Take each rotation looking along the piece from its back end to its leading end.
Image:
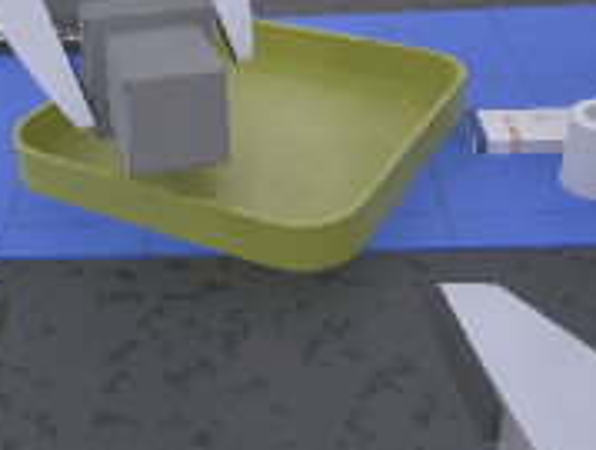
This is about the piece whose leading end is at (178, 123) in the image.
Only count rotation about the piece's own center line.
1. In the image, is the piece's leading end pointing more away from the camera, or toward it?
toward

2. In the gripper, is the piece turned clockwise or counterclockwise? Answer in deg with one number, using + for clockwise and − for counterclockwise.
-17.6
